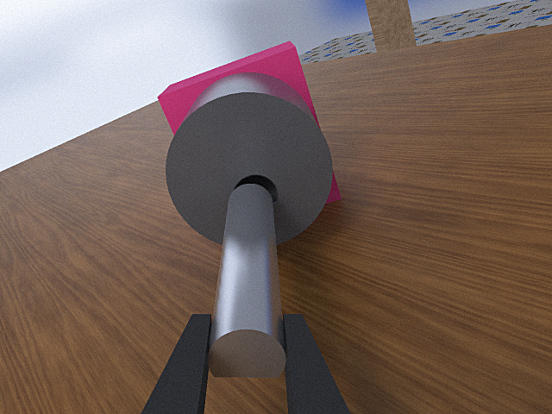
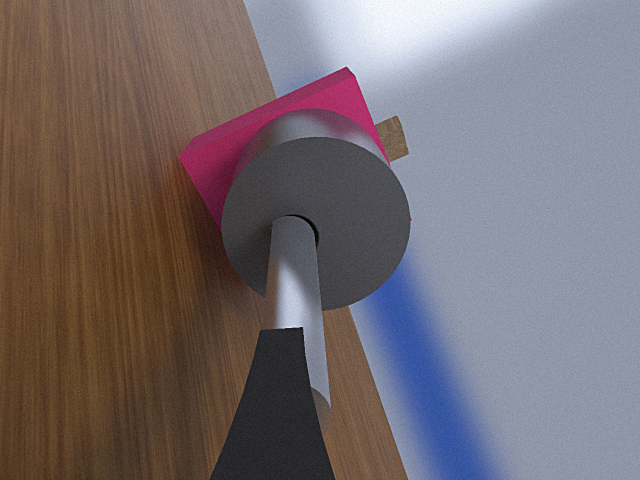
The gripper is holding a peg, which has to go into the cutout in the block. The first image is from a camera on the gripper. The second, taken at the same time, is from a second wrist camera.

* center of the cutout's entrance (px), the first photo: [255, 196]
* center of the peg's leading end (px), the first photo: [250, 204]
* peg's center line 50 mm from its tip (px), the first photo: [249, 256]
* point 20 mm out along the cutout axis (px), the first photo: [256, 212]
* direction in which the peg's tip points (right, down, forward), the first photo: [-0.02, -0.41, 0.91]
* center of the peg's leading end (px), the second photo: [289, 239]
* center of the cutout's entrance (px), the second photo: [293, 238]
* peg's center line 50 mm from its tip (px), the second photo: [288, 298]
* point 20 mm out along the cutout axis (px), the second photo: [293, 258]
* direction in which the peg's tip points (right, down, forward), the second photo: [-0.03, -0.40, 0.92]
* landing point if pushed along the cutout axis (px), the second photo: [289, 233]
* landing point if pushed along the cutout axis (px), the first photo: [250, 198]
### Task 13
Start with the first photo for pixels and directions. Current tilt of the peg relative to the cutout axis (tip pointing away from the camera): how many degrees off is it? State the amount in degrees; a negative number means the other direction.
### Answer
-0.1
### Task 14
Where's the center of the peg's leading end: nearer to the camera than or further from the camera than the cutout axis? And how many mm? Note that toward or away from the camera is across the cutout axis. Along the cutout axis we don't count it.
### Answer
further, 1.5 mm
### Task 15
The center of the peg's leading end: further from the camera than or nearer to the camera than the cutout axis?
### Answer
further
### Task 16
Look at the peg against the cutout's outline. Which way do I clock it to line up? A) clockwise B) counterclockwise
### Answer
B
